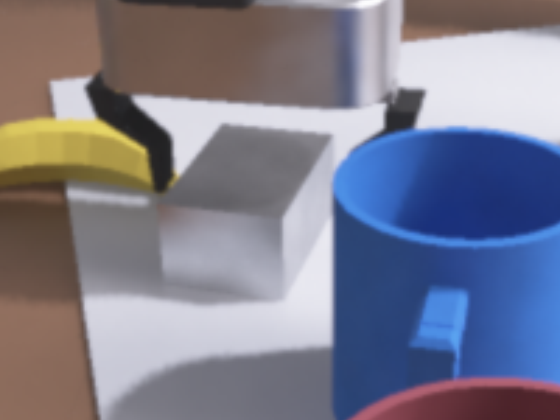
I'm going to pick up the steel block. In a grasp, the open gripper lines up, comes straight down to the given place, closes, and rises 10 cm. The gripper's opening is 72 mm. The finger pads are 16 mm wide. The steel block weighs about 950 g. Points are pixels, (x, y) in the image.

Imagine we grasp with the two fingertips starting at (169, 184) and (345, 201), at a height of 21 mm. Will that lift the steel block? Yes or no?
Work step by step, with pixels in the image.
Way in: clear.
The fingers overlap it by 14 mm from their tips.
Width at the pads: 48 mm
Once gripped, the pads press on it head-on.
Weight: about 950 g
Center of mass: (251, 207), 6 mm horizontally from the middle of where it's gripped
The pads can hold that.
Answer: Yes
